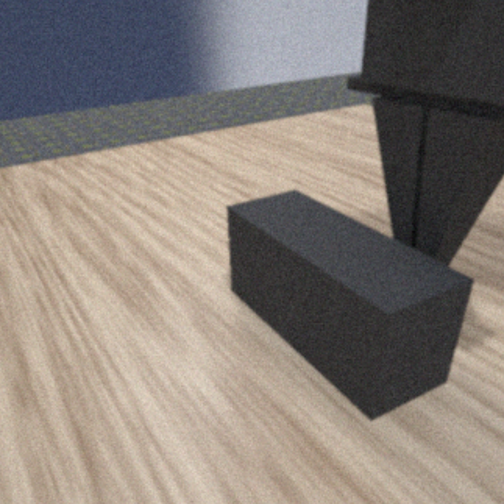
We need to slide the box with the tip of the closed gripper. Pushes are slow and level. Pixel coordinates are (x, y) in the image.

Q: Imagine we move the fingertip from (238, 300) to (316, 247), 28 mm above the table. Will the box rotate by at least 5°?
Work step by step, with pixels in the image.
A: In the image, it goes mostly right.
The center of mass is at (327, 286). Projected to the push's height, it's at (326, 290).
The push's line passes above the center of mass.
Pushing right, above the center of mass, turns it clockwise.
Answer: Yes
